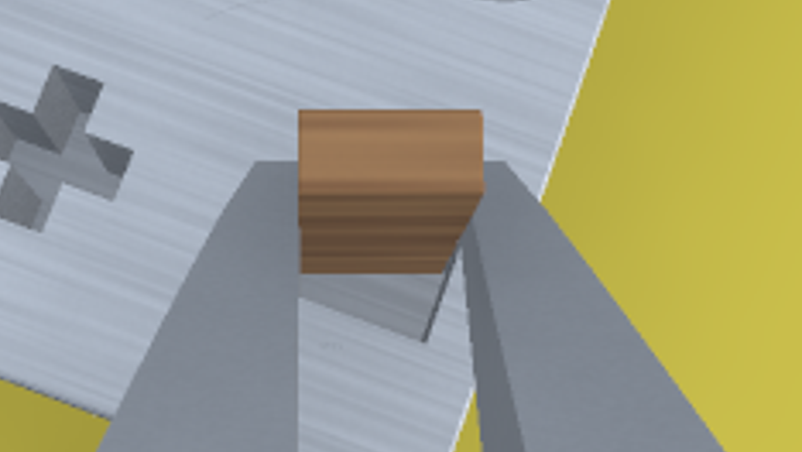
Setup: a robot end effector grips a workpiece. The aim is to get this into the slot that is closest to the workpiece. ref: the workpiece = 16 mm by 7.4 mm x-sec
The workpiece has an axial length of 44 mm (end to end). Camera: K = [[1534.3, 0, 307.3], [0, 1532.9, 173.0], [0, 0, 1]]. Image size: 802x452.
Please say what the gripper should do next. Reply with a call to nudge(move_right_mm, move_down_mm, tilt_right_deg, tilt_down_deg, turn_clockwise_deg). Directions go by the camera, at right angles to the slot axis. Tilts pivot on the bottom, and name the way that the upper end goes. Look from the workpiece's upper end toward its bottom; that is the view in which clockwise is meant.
nudge(-1.2, 1.6, 0, 0, 20)
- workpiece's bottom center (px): (370, 241)
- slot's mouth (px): (358, 262)
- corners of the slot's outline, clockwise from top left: (293, 182), (461, 244), (425, 344), (255, 281)
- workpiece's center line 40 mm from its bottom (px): (388, 161)
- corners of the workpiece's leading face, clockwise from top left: (300, 209), (439, 209), (441, 273), (300, 273)
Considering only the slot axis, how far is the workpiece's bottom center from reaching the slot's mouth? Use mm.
Can't tell exactly when looking along the axis: about 0 to 15 mm. A look from the side would help.
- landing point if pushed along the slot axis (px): (368, 249)
